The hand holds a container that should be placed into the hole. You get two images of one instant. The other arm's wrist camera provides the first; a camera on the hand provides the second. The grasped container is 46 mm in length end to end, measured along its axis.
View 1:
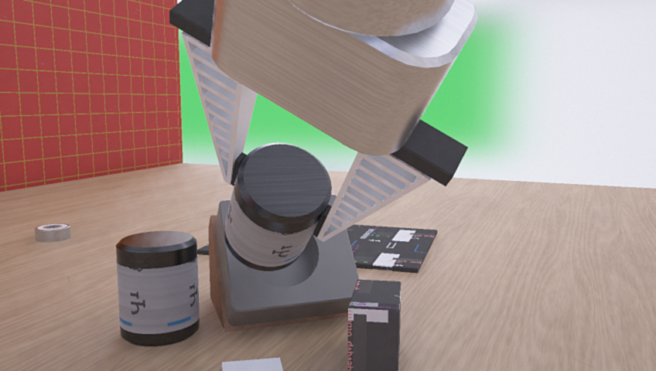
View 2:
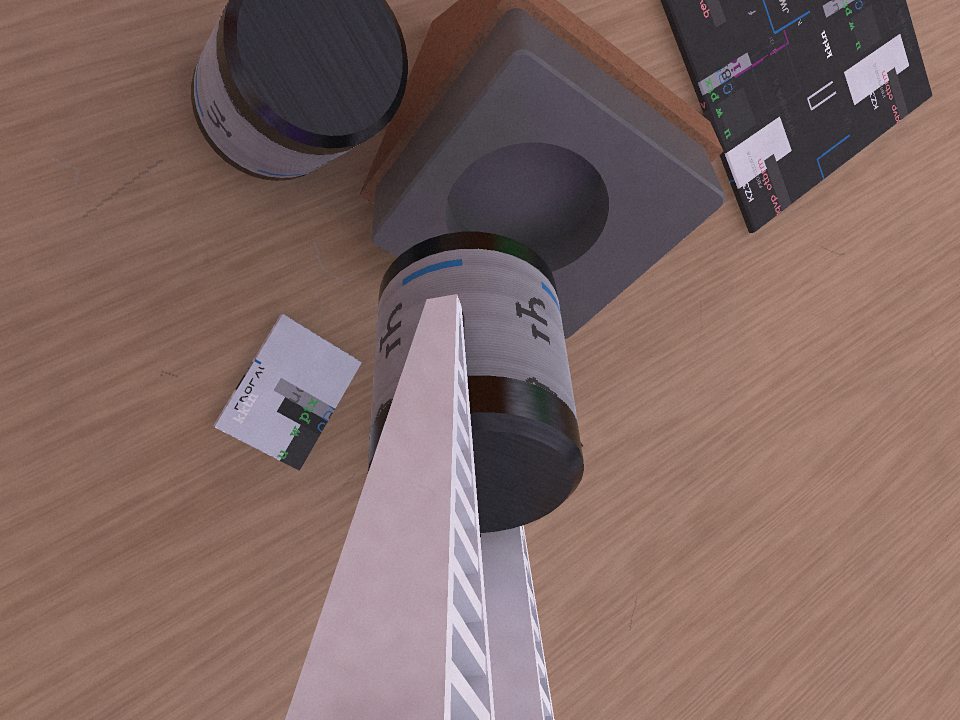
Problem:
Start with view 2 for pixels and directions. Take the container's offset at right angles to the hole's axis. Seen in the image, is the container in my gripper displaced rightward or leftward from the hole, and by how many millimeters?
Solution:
Leftward, 14.5 mm
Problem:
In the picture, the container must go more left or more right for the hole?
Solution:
More right
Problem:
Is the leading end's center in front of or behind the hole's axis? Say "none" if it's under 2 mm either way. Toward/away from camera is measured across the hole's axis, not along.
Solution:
in front
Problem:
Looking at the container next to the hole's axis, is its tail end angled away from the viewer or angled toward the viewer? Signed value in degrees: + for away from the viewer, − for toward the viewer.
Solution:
1
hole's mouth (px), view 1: (280, 250)
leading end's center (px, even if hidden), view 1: (264, 234)
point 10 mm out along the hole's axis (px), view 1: (284, 241)
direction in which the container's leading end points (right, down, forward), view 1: [-0.27, 0.52, 0.81]
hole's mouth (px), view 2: (527, 215)
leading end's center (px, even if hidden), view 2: (467, 294)
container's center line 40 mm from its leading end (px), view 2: (475, 457)
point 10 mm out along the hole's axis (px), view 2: (530, 241)
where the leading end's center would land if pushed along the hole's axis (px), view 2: (464, 205)
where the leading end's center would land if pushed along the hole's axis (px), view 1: (254, 264)
